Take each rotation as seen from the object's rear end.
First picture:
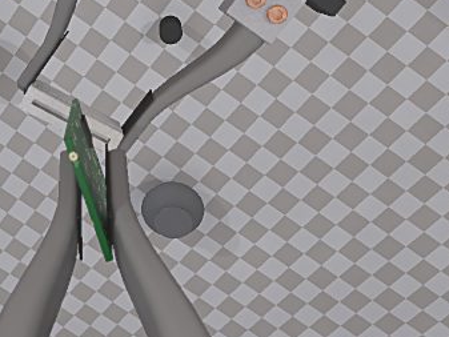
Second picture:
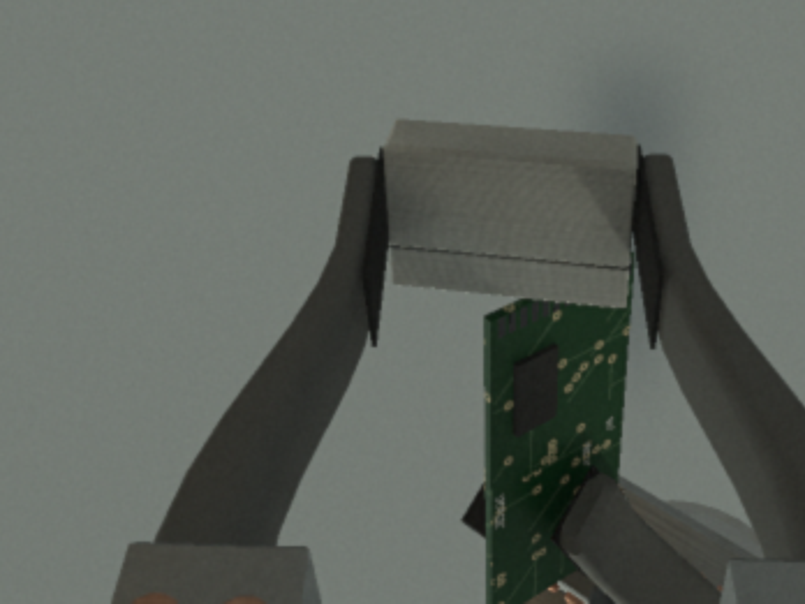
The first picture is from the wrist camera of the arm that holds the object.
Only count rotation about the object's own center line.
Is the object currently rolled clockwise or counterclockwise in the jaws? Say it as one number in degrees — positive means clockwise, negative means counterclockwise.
-17
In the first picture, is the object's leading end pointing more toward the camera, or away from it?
Away
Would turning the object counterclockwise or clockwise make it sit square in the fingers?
Clockwise
